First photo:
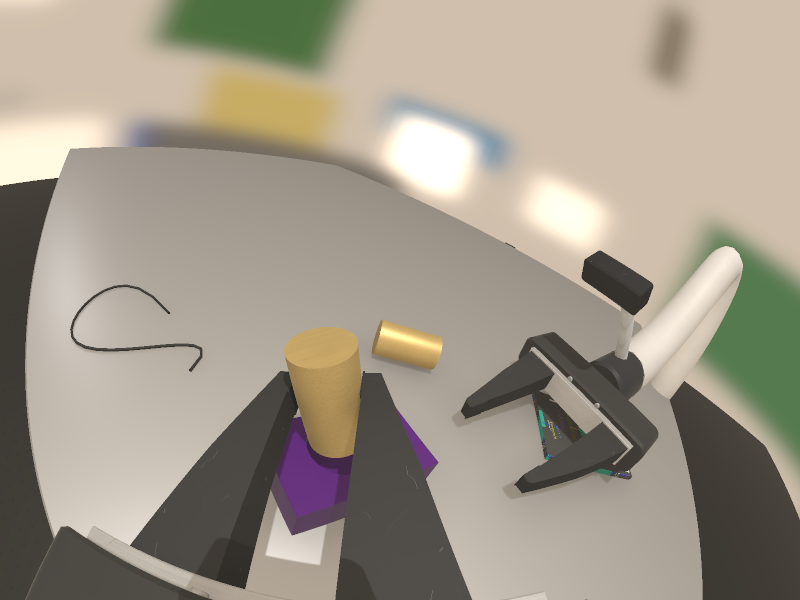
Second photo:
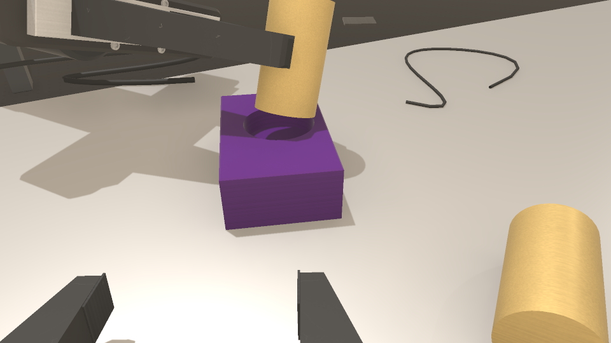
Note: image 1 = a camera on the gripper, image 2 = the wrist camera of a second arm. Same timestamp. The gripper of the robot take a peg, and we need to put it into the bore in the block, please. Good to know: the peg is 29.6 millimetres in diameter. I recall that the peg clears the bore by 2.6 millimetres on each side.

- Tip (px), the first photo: (338,434)
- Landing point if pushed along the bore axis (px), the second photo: (285,120)

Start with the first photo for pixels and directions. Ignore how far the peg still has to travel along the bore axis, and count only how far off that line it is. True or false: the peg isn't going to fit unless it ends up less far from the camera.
True

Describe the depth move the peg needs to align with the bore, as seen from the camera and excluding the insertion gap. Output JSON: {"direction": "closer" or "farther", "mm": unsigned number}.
{"direction": "closer", "mm": 1.7}
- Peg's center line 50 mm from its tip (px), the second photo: (302,2)
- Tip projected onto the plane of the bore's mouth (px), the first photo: (335,440)
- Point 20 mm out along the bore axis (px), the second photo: (277,83)

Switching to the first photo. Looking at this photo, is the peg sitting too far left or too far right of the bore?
It's sitting too far left.

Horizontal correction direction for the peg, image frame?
right
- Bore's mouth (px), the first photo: (340,445)
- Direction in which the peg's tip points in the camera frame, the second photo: [-0.17, 0.95, 0.28]

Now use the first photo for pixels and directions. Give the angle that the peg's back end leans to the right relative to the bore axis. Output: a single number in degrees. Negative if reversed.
-20

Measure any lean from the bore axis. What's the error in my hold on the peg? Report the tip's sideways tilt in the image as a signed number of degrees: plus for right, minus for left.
20°
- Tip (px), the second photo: (285,110)
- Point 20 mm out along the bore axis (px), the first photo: (350,420)
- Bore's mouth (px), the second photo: (278,122)
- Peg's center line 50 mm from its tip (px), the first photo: (321,350)

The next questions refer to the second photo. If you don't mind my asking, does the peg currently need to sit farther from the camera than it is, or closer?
closer

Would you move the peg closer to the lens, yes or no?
Yes
